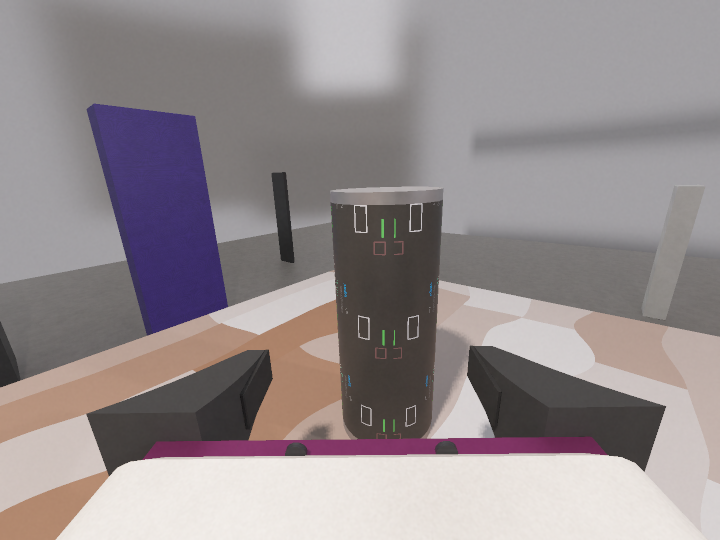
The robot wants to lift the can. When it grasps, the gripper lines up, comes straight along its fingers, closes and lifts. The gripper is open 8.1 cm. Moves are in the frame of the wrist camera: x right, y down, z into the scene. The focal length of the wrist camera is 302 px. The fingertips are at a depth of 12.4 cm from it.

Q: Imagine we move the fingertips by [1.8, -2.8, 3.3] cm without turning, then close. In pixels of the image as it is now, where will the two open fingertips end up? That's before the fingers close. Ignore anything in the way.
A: [324, 290] and [480, 286]

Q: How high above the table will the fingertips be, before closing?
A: 8.4 cm

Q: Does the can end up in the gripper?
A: Yes.
